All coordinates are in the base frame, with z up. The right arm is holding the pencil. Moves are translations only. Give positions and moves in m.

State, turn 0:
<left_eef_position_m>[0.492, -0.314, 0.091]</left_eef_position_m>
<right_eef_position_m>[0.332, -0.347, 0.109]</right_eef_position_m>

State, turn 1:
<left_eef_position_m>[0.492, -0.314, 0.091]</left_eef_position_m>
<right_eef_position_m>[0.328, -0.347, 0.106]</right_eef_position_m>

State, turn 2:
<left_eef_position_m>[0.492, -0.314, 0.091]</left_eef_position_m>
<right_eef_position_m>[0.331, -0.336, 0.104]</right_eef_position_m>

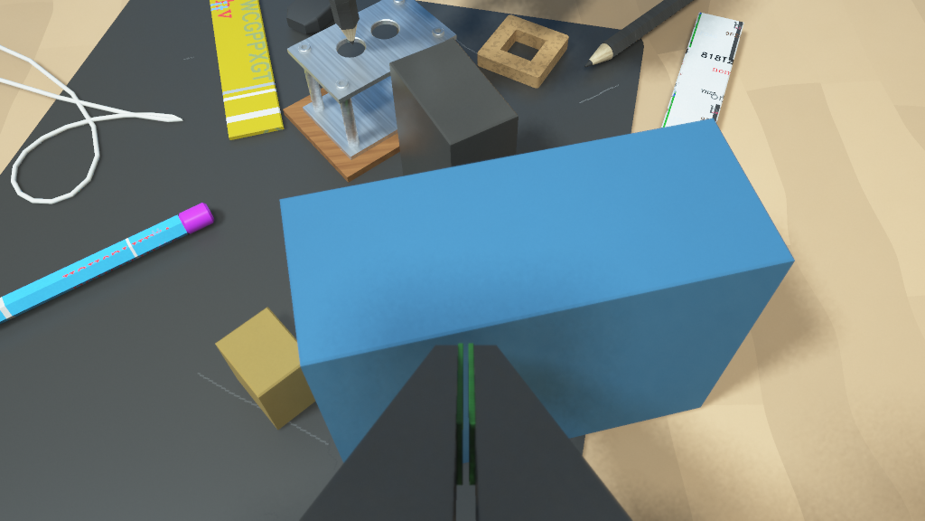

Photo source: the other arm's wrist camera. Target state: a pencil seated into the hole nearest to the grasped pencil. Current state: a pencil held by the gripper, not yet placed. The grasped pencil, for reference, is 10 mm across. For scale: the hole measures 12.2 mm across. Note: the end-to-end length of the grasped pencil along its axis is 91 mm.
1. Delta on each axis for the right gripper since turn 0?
[-0.001, 0.011, -0.005]
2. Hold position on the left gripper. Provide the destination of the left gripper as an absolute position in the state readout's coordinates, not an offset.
[0.492, -0.314, 0.091]
